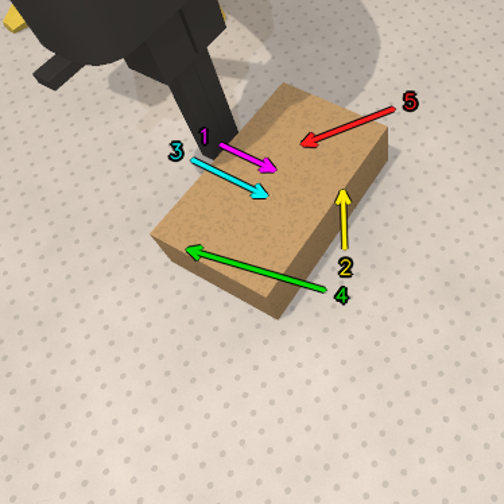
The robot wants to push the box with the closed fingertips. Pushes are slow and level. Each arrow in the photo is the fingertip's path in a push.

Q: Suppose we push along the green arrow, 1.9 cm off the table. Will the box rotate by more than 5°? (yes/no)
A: yes
